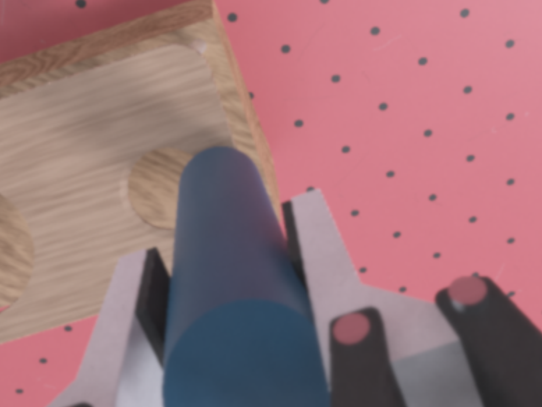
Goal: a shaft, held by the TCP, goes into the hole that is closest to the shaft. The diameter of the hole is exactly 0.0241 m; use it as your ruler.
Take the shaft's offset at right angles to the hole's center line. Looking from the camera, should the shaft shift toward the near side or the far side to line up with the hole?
Far side
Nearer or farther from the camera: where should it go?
farther
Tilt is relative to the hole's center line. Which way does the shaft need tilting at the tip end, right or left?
Right
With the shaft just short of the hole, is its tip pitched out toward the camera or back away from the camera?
Back away from the camera
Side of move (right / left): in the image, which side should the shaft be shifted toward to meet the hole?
Left
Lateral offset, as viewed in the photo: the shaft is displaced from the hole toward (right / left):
Right
